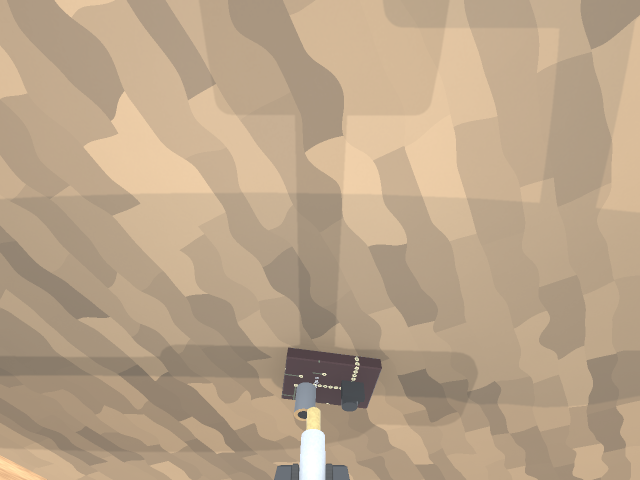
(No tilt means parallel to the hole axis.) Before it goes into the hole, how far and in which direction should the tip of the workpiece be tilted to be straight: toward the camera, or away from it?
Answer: 5.8° toward the camera
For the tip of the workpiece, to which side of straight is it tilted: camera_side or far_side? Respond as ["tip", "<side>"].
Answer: ["tip", "far_side"]
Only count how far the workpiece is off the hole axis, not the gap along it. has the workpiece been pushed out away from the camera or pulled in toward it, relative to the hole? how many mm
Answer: pulled in toward the camera, 4.7 mm
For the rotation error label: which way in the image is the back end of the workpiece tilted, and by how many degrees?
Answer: Right, 1.6°
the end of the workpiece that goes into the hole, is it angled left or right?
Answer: left
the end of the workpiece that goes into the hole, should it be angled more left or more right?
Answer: right
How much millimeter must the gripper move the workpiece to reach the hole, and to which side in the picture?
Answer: 3.8 mm to the left
